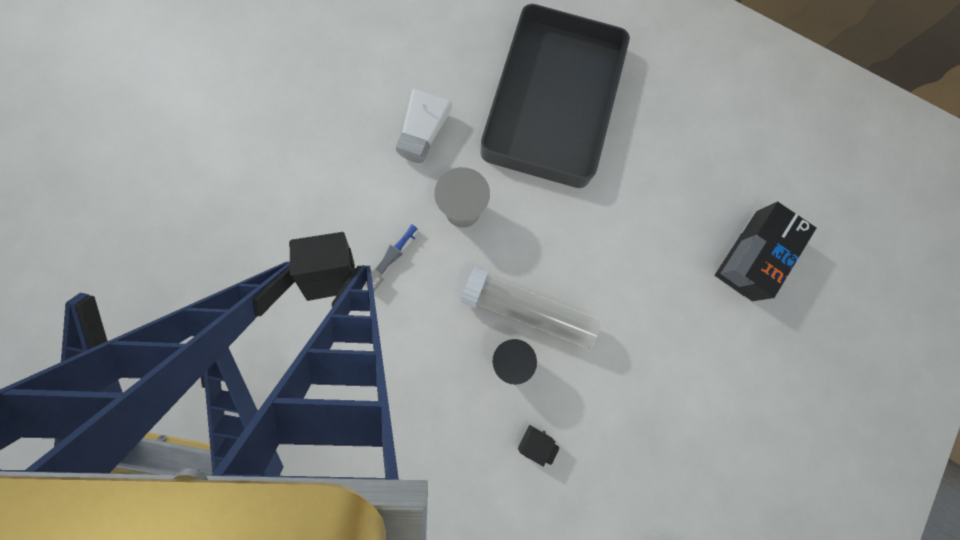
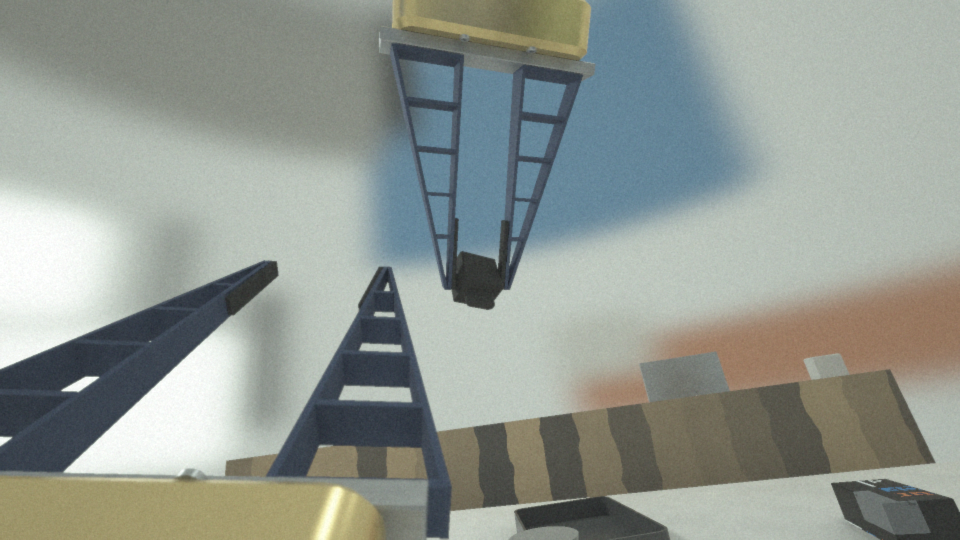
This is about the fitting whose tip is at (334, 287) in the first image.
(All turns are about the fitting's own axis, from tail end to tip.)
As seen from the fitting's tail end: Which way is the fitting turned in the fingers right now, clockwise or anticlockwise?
anticlockwise

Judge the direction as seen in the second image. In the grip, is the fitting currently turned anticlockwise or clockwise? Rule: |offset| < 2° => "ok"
clockwise

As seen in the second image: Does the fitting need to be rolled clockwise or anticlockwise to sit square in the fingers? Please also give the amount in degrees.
anticlockwise, 16°

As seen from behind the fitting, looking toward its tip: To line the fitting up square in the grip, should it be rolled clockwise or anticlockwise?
clockwise

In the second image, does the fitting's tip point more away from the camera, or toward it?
toward
